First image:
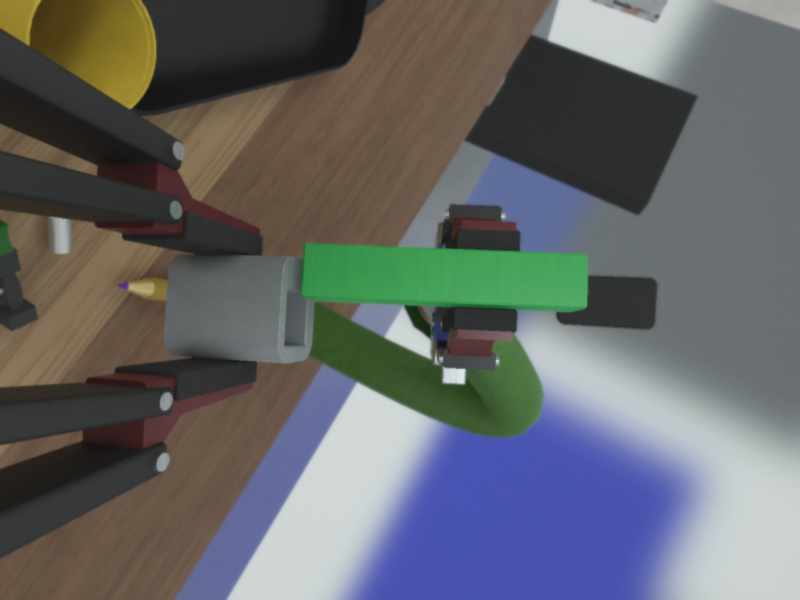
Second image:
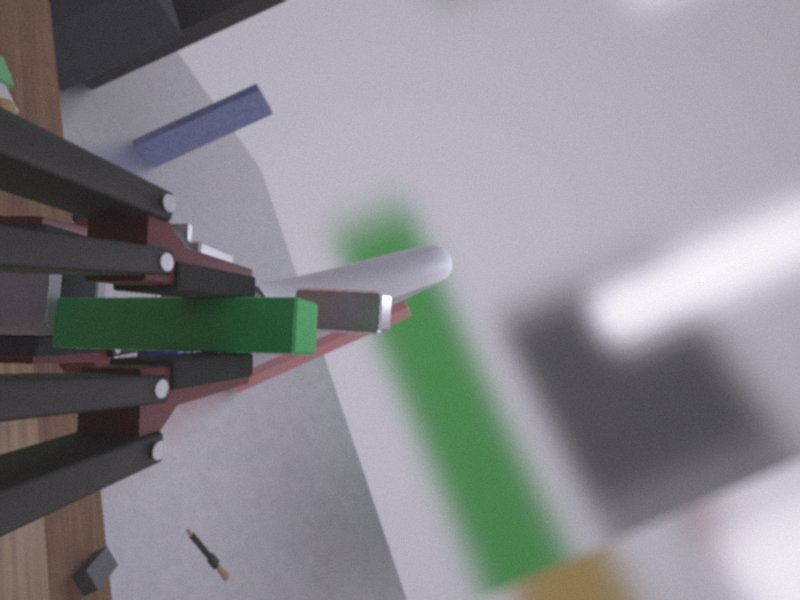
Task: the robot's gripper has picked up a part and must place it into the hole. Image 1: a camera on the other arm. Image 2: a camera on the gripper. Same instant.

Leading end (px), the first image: (307, 273)
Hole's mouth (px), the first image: (297, 318)
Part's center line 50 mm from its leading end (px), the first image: (453, 279)
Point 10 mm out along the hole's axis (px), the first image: (325, 320)
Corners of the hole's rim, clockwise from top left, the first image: (288, 289), (308, 294), (305, 345), (284, 346)
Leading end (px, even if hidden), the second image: (74, 323)
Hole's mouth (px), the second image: (81, 282)
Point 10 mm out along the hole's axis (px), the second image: (106, 282)
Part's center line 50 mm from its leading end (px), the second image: (193, 325)
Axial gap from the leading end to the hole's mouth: 1.4 mm
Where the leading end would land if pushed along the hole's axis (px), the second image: (71, 323)
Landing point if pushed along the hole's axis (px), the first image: (303, 273)

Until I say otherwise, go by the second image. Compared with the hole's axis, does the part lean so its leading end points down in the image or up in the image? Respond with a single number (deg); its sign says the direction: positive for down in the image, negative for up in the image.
0.6

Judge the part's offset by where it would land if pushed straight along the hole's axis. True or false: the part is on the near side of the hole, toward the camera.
True

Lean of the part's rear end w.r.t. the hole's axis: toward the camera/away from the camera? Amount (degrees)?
Toward, 8.4°

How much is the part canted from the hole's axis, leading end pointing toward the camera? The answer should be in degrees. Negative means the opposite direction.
-8.4

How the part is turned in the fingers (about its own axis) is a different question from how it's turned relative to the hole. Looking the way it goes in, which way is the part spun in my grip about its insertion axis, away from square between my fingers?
Clockwise

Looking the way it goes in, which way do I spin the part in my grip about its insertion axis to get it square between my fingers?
Counterclockwise

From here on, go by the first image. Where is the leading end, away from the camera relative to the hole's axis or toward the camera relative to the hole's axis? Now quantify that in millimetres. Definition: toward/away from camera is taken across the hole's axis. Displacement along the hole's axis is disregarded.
Away, 4.1 mm
